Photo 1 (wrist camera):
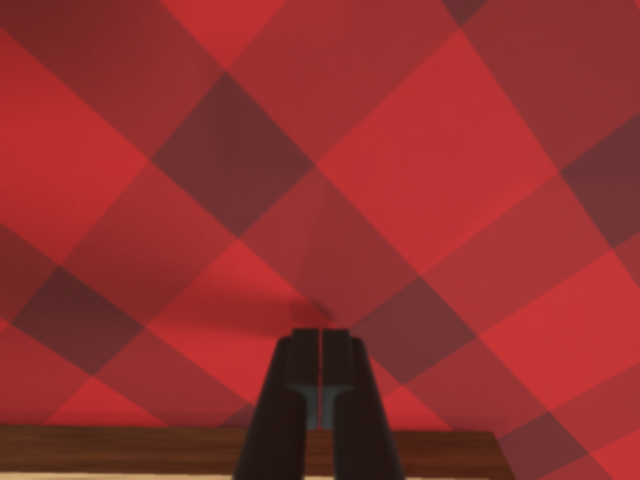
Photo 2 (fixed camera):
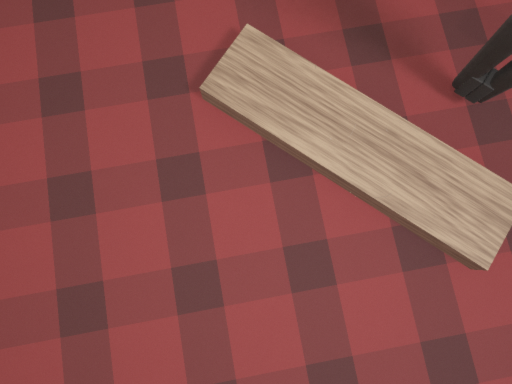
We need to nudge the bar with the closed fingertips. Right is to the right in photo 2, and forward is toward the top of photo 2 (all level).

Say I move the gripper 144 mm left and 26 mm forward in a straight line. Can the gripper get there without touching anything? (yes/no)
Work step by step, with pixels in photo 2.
Path of the gripper's tip: (468, 90) to (197, 44)
Height above the table: 8 mm to 8 mm
After 78 mm, a finger hits the bar at (318, 67).
Answer: no
